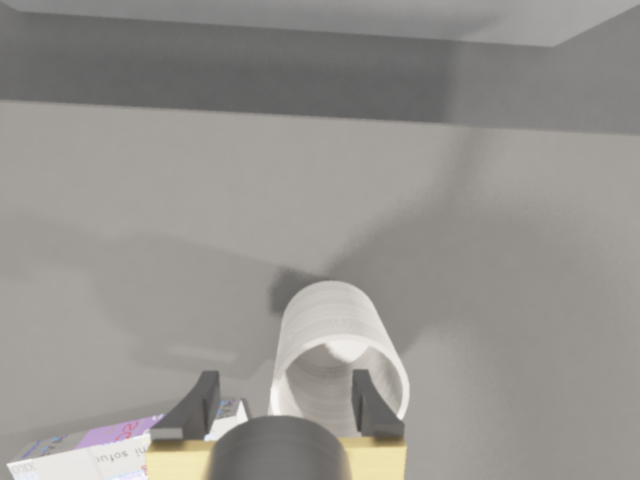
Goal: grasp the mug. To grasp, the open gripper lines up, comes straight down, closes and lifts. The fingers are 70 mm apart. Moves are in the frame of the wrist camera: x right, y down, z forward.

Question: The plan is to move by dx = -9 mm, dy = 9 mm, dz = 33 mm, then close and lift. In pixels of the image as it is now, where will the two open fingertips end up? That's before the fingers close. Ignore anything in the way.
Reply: (222, 376) and (332, 375)

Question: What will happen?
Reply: It's held firmly, and lifts cleanly.

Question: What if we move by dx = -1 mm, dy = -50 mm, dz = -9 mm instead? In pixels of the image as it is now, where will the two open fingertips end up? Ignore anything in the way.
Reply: (213, 296) and (351, 296)

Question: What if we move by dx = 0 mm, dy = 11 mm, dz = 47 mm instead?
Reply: (242, 371) and (344, 370)

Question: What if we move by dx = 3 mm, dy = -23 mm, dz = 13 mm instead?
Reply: (233, 336) and (354, 335)

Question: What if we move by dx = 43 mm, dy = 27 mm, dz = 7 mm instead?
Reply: (302, 430) and (427, 427)
